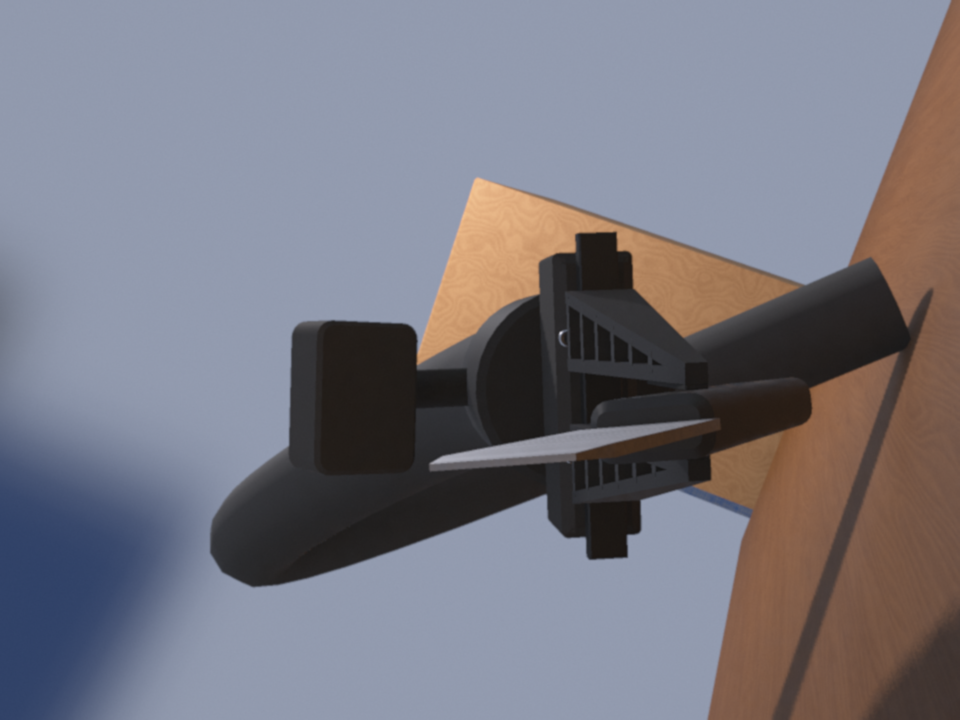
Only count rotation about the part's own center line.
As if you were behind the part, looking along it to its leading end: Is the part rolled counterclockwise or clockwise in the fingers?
clockwise
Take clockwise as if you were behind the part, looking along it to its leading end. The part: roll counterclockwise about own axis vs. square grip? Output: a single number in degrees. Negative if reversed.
-5
